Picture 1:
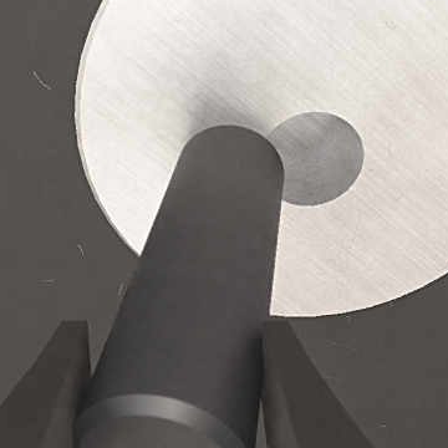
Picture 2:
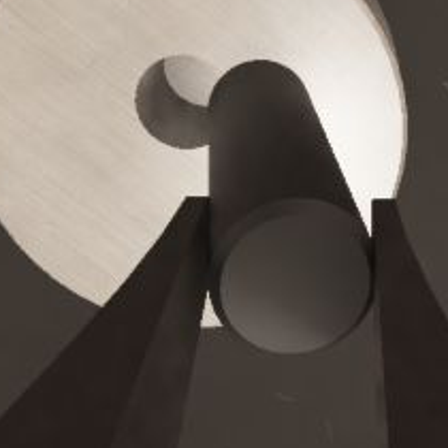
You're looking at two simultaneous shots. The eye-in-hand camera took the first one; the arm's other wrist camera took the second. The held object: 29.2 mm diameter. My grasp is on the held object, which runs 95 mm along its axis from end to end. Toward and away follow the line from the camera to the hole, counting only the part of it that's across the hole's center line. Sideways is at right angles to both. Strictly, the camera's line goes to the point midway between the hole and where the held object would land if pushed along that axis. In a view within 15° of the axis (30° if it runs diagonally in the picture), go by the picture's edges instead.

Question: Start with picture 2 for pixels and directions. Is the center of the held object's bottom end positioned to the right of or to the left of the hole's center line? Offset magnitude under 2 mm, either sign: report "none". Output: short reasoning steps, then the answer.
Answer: Leading end at (259, 107), hole at (184, 102)
Gap along the axis ≈ 4.9 mm
Pushed straight in, it lands at (261, 101)
Its miss has a component of 69.4 px right
Scale that way ≈ 3.42 px/mm
Offset = 69.4 / 3.42 = 20.3 mm
=> right
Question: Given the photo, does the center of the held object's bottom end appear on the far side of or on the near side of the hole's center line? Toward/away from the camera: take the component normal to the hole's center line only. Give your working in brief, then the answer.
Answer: Picture 2: leading end at (259, 107), hole at (184, 102)
Picture 1: leading end at (231, 170), hole at (311, 160)
Let g be the gap along the axis, d the offset away from picture 2's camera, and s the offset to the right in picture 2
s ≈ 20.3 mm
In picture 2 it looks -9.3 mm out along the axis: 0.39 g + 0.91 d - 0.1 s = -9.3
In picture 1 it looks -4.9 mm out along the axis: 0.48 g - 0.59 d - 0.65 s = -4.9
Solving: g = 4.9 mm, d = -10.1 mm
=> near side
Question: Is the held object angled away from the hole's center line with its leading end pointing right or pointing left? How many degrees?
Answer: left, 8°
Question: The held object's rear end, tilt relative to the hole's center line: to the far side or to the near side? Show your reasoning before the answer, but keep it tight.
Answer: Leading end at (259, 107)
50 mm back along its center line: (273, 176)
If it were straight, that would be at (234, 185)
The difference has a component of 22.3 px to the near side
At about 4.13 px/mm, that's 22.3 / 4.13 = 5.4 mm
Its rear end leans asin(5.4 / 50) = 6° that way, so its leading end points to the far side
=> near side
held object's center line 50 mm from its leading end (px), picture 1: (202, 285)
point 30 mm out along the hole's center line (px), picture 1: (331, 216)
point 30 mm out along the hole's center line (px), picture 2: (160, 143)
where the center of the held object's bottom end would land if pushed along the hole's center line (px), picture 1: (230, 162)
